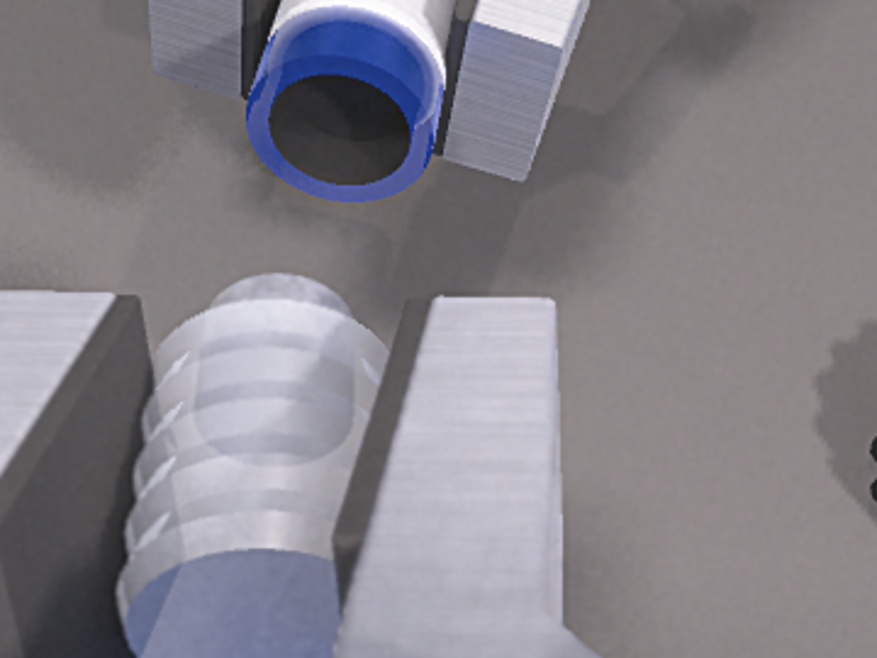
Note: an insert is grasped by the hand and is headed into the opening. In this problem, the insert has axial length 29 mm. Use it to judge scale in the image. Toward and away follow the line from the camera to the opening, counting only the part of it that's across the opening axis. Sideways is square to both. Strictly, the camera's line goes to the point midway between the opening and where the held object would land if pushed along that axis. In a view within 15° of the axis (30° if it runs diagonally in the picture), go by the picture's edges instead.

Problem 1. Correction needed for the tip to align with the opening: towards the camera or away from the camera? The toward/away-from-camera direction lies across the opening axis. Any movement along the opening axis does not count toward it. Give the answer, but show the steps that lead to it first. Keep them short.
Tip at [280, 324], opening at [340, 131]
Gap along the axis ≈ 26.8 mm
Pushed straight in, it lands at [335, 117]
Its miss has a component of 12.6 px towards the camera
Scale that way ≈ 8.52 px/mm
Offset = 12.6 / 8.52 = 1.5 mm
Answer: away

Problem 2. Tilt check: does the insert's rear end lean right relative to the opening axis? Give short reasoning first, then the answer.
Tip at [280, 324]
20 mm back along its center line: [267, 524]
If it were straight, that would be at [227, 525]
The difference has a component of 38.6 px right
At about 14.81 px/mm, that's 38.6 / 14.81 = 2.6 mm
Its rear end leans asin(2.6 / 20) = 7° that way, so its tip points left
Answer: yes

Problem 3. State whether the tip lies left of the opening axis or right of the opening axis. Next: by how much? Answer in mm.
left, 0.7 mm
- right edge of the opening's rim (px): [409, 150]
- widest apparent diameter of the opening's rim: 145 px
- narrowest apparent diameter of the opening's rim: 108 px
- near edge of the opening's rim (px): [354, 77]
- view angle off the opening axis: 39°
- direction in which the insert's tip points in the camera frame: [-0.15, -0.69, 0.71]
